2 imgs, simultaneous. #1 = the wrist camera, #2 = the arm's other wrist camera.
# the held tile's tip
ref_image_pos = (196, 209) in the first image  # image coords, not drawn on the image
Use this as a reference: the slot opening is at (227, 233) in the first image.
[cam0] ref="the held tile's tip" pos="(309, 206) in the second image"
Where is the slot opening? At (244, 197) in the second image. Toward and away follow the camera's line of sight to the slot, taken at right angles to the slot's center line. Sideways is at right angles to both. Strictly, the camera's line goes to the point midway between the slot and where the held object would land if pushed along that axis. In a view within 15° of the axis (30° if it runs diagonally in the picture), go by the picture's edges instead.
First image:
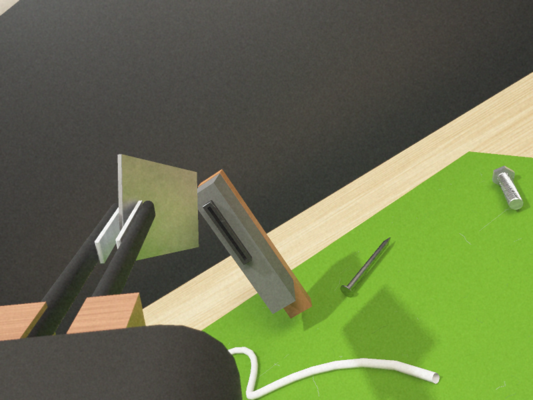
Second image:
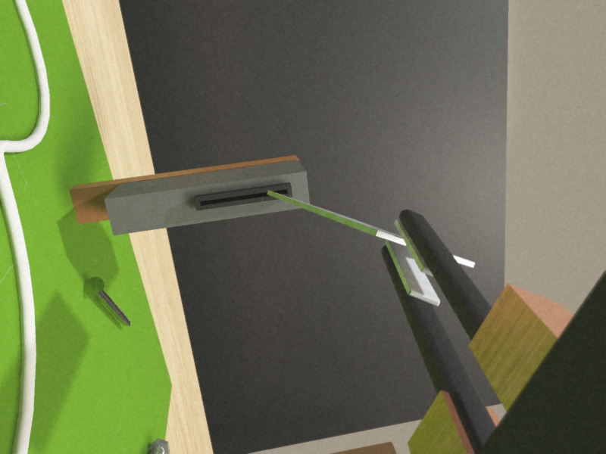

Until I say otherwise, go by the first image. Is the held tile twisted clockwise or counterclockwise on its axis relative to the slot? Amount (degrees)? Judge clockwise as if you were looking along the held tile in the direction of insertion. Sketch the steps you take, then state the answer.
Across its leading end, its midline runs from (195, 172) to (197, 246)
Matched to the slot, that would run from (178, 177) to (214, 241)
So it's rolled about 29° clockwise
Final answer: 29 degrees clockwise

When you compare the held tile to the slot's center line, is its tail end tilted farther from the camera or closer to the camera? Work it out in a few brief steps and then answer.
Leading end at (196, 209)
50 mm back along its center line: (161, 209)
If it were straight, that would be at (180, 234)
The difference has a component of 13.2 px closer to the camera
At about 1.72 px/mm, that's 13.2 / 1.72 = 7.7 mm
Its tail end leans asin(7.7 / 50) = 9° that way, so its leading end points farther from the camera
Final answer: Closer

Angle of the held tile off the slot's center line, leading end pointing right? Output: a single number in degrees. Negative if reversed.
18

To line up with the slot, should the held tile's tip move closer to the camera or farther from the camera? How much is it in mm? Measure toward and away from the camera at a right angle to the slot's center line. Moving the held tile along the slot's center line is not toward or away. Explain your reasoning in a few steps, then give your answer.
The first image: leading end at (196, 209), slot at (227, 233)
The second image: leading end at (309, 206), slot at (244, 197)
Let g be the gap along the axis, d the offset away from the first image's camera, and s the offset to the right in the first image
s ≈ -27.2 mm
In the first image it looks -9.2 mm out along the axis: 0.34 g + 0.93 d + 0.12 s = -9.2
In the second image it looks 7.1 mm out along the axis: 0.25 g - 0.79 d + 0.56 s = 7.1
Solving: g = 32.1 mm, d = -18.1 mm
Final answer: 18.1 mm farther
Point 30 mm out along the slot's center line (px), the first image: (222, 248)
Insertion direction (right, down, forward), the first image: [0.01, -0.24, 0.97]
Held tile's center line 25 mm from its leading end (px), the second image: (334, 215)
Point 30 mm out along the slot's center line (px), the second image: (245, 212)
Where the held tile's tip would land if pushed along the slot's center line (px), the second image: (300, 191)
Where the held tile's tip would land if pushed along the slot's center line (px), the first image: (204, 197)

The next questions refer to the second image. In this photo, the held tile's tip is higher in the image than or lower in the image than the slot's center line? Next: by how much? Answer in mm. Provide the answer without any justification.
2.4 mm higher

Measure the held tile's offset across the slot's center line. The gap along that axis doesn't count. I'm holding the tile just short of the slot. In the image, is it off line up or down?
up
